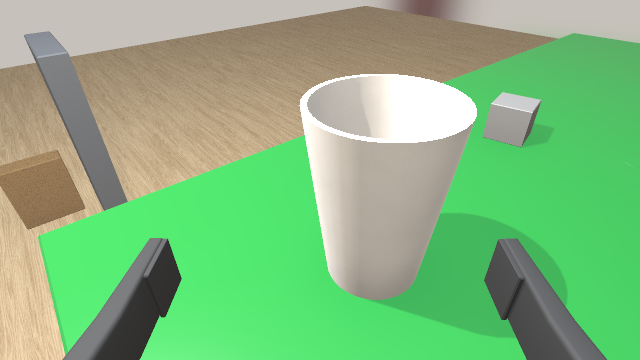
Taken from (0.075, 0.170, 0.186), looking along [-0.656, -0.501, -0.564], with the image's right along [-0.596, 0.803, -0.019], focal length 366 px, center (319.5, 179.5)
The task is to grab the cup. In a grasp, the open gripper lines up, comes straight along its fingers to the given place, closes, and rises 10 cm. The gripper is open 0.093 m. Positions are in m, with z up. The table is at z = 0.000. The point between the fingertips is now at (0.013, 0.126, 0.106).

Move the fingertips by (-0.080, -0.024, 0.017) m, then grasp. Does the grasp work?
Yes.

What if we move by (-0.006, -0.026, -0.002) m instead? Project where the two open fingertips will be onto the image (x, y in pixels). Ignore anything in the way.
(147, 220) and (414, 220)

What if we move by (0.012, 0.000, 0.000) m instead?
(137, 286) and (476, 288)
